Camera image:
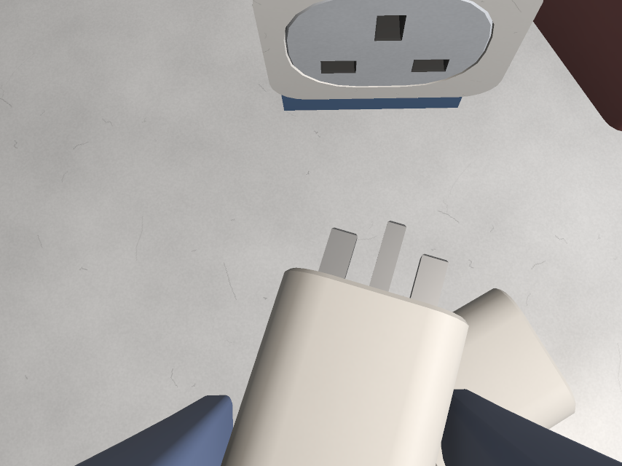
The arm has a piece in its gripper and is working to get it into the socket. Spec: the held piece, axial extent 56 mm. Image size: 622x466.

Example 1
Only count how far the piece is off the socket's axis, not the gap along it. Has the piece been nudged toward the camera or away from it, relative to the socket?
Away from it
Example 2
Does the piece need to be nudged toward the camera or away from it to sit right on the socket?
Toward it
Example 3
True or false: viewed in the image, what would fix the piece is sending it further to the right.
True
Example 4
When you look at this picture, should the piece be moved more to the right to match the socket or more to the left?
right
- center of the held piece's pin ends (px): (393, 235)
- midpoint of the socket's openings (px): (387, 46)
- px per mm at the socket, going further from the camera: 2.2
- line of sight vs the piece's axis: 75.2°
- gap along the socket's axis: 41.7 mm
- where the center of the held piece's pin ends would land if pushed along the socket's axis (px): (385, 66)
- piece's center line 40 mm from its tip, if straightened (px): (401, 425)
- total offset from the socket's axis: 9.4 mm
